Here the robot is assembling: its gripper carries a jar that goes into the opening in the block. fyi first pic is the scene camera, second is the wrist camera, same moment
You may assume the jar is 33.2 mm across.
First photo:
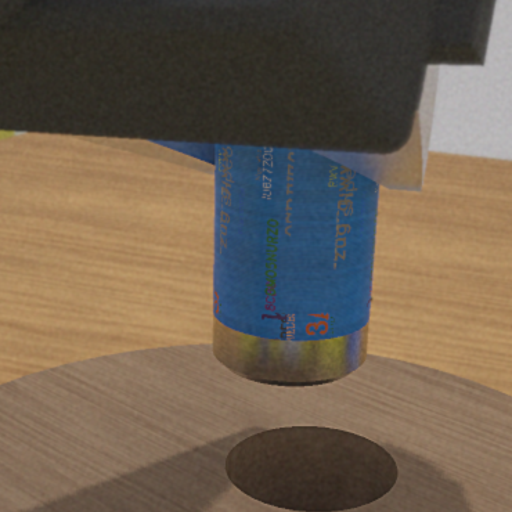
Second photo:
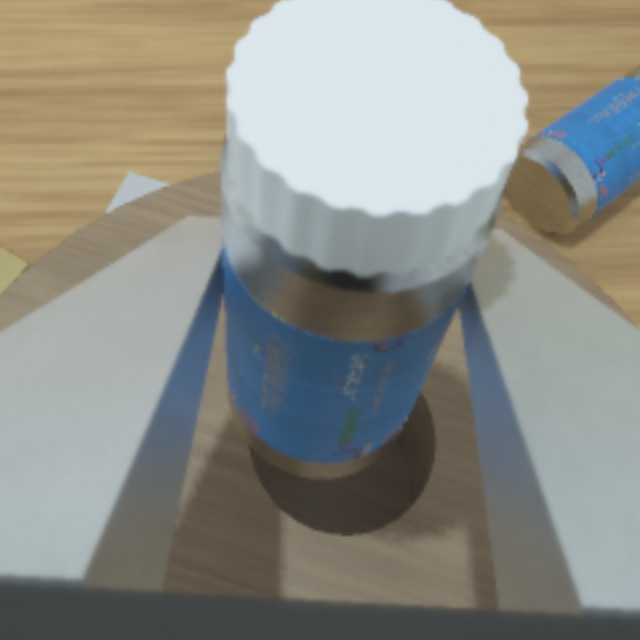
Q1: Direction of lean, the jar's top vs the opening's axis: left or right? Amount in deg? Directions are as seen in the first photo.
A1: 0°
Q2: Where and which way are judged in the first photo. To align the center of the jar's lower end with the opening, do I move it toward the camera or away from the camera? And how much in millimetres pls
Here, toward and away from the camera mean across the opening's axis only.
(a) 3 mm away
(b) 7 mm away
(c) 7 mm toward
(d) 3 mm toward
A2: d
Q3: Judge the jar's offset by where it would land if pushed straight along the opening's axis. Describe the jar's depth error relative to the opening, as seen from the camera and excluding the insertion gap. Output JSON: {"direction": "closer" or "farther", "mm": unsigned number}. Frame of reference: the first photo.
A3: {"direction": "farther", "mm": 3}
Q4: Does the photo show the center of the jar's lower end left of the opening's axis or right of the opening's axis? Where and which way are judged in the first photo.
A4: Left
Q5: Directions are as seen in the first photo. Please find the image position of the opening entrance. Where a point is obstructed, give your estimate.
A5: (311,465)
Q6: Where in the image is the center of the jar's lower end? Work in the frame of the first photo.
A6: (289,358)
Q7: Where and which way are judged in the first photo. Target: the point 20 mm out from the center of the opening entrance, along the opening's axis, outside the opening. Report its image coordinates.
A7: (316,383)
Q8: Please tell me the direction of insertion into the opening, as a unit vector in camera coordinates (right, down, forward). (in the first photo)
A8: [-0.05, 0.94, 0.35]
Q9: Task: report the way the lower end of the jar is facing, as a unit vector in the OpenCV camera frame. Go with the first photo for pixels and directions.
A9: [-0.05, 0.94, 0.35]
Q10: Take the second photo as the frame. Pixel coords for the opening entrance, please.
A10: (342,432)
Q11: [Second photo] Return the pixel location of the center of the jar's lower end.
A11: (318,385)
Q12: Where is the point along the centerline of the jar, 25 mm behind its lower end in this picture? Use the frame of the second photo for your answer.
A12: (330,327)
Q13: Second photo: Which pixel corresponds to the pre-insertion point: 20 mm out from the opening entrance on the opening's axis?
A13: (353,397)
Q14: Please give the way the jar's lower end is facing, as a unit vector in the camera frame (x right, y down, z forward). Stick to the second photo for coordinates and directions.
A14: [-0.07, 0.63, 0.77]
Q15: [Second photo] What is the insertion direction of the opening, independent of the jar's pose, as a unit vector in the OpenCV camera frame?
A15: [-0.07, 0.63, 0.77]
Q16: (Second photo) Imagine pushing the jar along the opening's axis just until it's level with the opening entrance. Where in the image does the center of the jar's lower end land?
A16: (310,430)
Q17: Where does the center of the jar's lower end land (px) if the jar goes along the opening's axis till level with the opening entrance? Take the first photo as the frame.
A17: (285,457)
